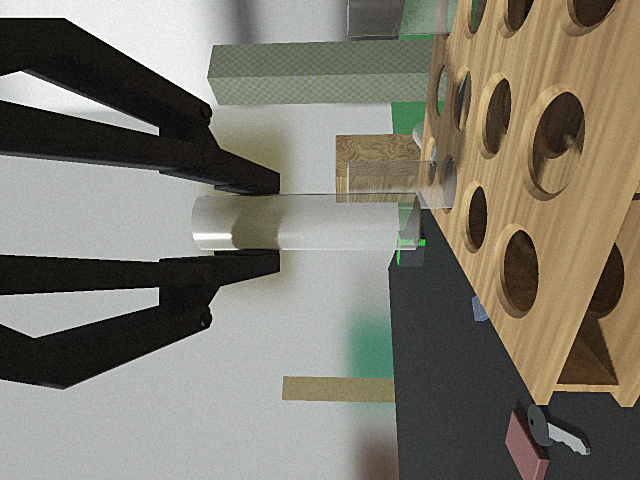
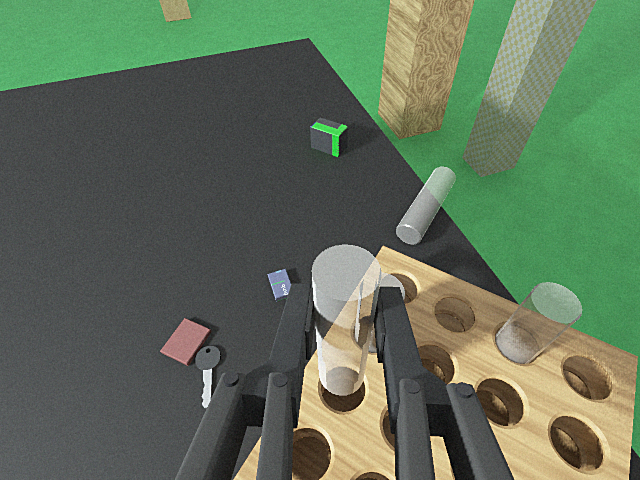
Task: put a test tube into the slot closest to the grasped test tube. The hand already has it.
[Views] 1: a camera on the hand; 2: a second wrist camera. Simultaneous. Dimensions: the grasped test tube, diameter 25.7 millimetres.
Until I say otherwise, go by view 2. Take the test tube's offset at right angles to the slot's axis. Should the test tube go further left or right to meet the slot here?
right

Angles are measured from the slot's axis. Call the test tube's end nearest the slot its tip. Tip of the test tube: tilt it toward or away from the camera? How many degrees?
Away, 1.9°
